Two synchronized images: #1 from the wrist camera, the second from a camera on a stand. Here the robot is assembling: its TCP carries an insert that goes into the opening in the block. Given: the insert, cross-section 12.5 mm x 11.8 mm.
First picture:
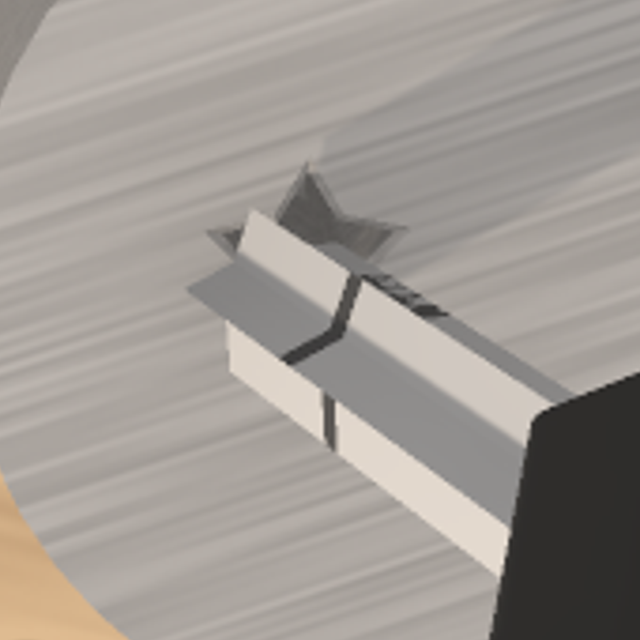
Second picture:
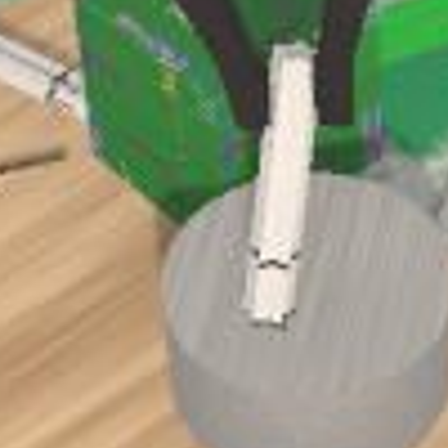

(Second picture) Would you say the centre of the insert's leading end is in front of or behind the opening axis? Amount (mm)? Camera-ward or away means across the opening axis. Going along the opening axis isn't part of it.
3.5 mm in front
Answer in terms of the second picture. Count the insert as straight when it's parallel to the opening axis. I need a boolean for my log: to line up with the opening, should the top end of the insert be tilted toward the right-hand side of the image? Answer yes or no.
no
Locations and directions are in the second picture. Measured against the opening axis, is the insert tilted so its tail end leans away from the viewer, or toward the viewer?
Away
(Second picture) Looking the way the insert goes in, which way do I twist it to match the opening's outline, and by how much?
Clockwise, 10°
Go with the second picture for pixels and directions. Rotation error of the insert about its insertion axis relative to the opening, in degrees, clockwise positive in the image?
-10
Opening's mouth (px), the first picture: (308, 261)
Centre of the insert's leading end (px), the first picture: (266, 291)
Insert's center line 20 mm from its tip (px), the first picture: (387, 375)
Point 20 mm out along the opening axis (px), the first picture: (345, 353)
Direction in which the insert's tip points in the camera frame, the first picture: [-0.53, -0.37, 0.76]
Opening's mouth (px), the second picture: (272, 310)
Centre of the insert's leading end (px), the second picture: (267, 311)
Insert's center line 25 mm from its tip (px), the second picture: (277, 230)
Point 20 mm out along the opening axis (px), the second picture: (269, 260)
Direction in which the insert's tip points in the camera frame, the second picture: [-0.13, 0.83, 0.54]
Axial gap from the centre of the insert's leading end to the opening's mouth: 4.0 mm
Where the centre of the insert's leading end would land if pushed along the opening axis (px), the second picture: (268, 321)
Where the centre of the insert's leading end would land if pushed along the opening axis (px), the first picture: (260, 273)
